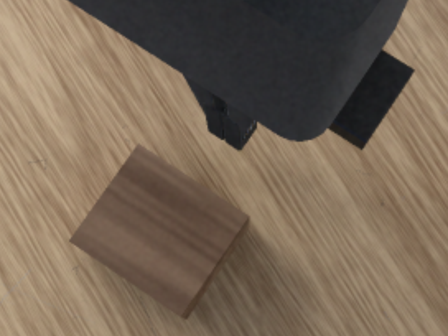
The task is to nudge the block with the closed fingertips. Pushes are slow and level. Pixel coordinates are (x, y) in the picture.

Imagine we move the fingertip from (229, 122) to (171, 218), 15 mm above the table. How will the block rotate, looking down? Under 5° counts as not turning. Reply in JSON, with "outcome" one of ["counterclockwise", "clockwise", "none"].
{"outcome": "none"}

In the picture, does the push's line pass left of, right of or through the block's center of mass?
Through it

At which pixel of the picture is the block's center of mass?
(163, 234)

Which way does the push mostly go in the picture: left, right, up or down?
down
